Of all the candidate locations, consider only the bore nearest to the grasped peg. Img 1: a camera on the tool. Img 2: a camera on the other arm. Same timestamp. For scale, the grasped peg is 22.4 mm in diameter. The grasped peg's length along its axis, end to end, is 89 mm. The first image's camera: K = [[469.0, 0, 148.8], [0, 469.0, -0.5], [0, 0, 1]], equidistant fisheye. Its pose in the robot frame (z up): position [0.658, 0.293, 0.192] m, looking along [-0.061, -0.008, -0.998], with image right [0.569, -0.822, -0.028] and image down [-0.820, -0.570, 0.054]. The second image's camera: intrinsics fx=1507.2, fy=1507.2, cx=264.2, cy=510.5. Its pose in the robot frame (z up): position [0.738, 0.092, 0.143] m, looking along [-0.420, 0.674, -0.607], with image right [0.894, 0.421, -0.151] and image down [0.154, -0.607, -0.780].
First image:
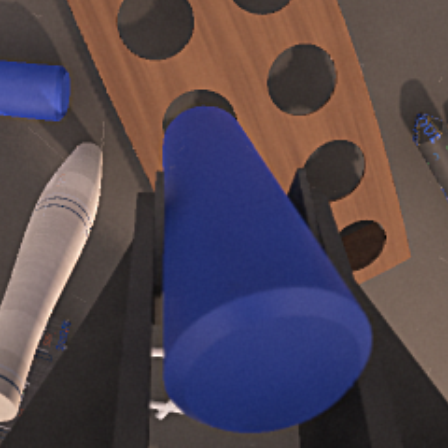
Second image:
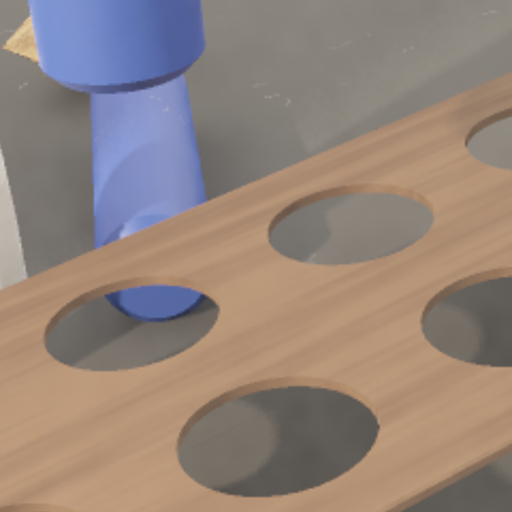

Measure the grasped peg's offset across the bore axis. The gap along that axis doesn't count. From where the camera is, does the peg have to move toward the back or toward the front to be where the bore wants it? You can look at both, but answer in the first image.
back

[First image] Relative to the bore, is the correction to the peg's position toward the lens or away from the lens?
Away from the lens

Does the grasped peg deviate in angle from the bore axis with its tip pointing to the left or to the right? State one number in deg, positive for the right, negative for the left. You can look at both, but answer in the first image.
-1

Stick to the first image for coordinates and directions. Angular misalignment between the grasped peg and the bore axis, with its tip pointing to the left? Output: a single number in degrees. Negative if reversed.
1

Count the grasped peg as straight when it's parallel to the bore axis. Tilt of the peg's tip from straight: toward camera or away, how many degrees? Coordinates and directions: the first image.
Away, 4°

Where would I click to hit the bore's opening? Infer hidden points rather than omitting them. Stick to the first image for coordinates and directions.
(199, 125)

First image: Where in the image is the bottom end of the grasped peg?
(203, 143)

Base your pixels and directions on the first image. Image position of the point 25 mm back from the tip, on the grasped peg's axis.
(212, 175)

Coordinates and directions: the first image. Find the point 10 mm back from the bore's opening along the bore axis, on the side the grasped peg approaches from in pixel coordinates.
(202, 134)

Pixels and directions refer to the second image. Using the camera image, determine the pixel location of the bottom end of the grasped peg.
(124, 66)

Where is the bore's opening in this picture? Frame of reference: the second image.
(131, 321)

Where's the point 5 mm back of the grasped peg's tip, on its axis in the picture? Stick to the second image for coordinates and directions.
(119, 30)

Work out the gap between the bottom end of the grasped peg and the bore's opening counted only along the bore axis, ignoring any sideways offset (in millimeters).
37

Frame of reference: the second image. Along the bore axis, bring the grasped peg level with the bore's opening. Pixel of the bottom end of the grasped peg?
(176, 304)

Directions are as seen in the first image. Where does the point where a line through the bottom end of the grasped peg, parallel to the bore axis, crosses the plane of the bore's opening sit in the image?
(194, 106)
